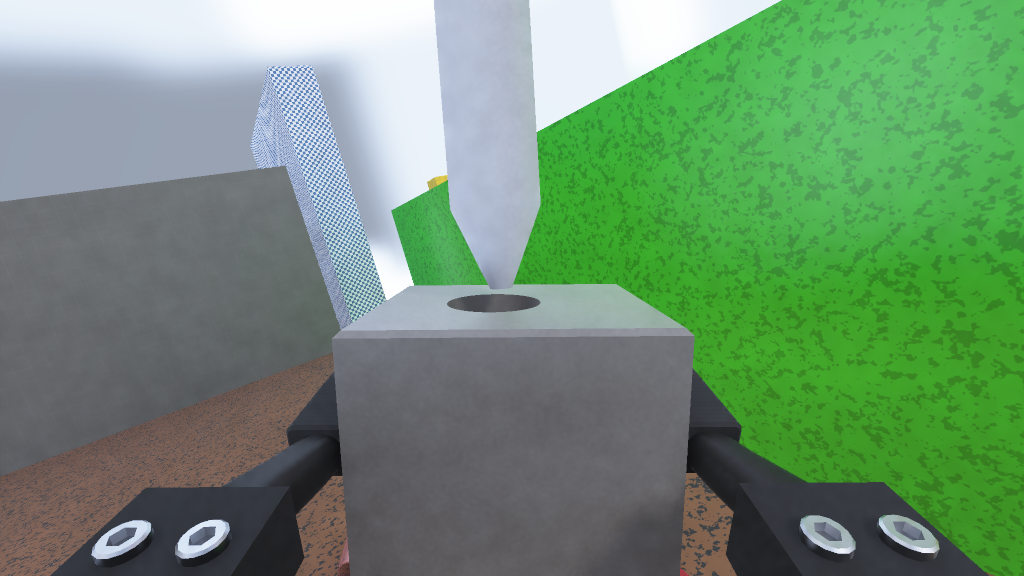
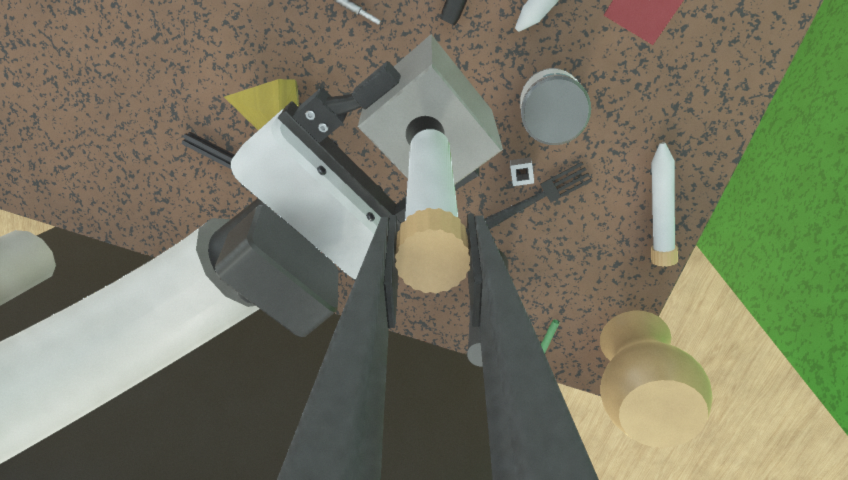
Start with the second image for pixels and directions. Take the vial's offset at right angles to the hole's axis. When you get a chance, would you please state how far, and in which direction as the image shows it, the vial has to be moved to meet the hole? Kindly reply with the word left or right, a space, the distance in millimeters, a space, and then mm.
left 2 mm
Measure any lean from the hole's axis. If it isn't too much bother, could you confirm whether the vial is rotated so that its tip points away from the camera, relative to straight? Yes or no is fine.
Yes
